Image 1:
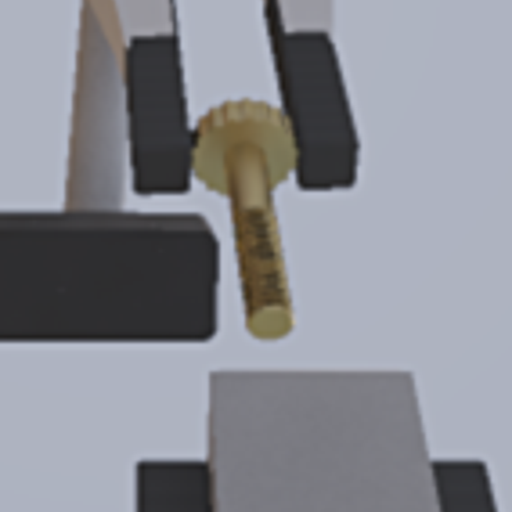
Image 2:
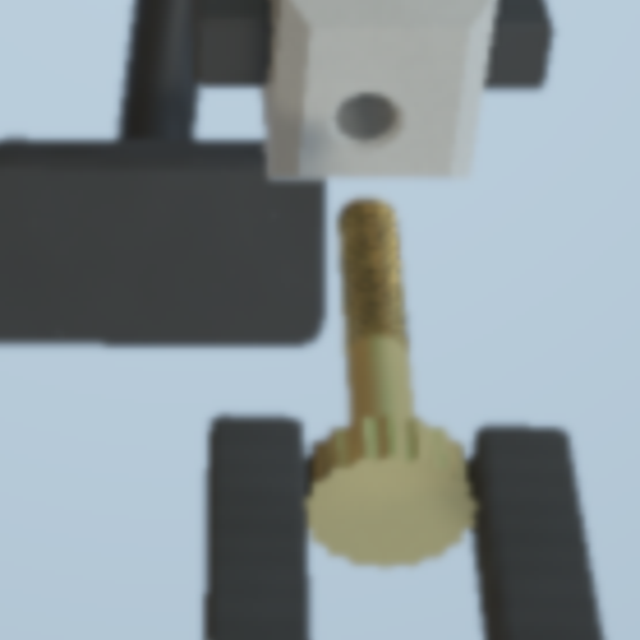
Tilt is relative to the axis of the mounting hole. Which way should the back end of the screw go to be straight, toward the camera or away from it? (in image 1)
Away from the camera, by 2°.
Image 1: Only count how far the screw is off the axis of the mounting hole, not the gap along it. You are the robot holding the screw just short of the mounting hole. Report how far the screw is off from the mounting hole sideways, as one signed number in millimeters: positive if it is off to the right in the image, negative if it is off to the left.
-0.9 mm
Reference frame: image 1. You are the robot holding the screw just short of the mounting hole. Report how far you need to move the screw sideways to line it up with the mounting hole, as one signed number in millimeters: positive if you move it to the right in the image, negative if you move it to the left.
+0.9 mm
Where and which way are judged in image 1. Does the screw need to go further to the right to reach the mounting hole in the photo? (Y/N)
Y
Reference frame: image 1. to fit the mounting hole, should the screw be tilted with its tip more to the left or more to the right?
left
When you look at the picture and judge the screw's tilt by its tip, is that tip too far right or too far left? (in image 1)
The tip is too far right.
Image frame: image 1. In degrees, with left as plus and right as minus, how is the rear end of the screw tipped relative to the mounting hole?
+2°
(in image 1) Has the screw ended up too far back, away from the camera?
No
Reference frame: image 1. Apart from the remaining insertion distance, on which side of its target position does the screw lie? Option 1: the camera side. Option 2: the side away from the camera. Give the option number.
1
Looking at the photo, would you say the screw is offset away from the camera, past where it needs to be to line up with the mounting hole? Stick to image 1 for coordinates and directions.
No
